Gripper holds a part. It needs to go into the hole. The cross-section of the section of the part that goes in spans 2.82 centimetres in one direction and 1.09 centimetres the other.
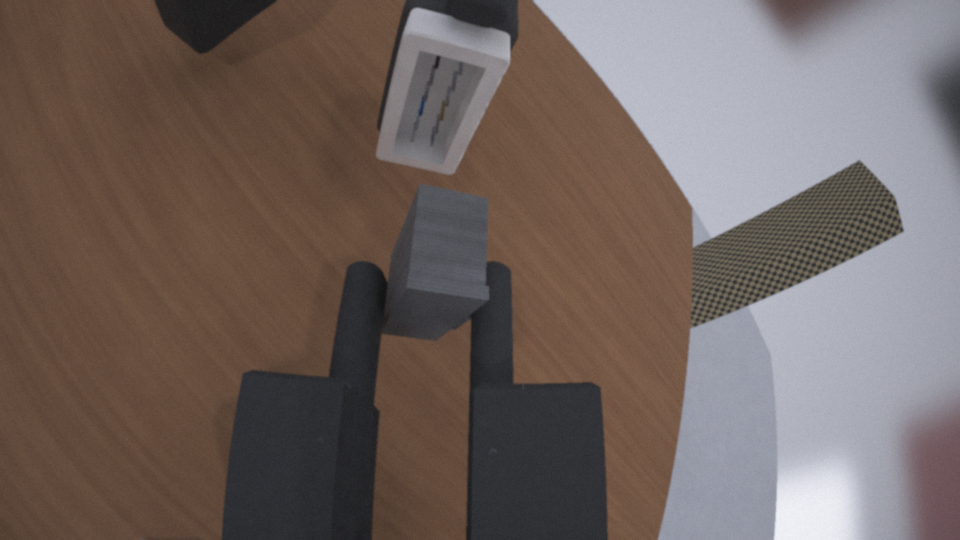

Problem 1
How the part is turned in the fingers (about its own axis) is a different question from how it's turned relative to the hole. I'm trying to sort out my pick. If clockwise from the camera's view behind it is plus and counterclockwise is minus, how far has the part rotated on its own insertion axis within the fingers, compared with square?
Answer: 21°
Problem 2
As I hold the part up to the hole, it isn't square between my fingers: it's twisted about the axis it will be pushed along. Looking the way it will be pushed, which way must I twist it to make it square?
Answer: Counterclockwise
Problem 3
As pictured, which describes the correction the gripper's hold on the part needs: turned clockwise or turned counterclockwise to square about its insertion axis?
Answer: It needs to be turned counterclockwise.
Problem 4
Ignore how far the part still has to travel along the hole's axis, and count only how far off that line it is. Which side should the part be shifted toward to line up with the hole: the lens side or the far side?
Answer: the lens side
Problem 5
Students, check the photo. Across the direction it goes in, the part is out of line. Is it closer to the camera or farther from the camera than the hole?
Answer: Farther
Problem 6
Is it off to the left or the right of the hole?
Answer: right
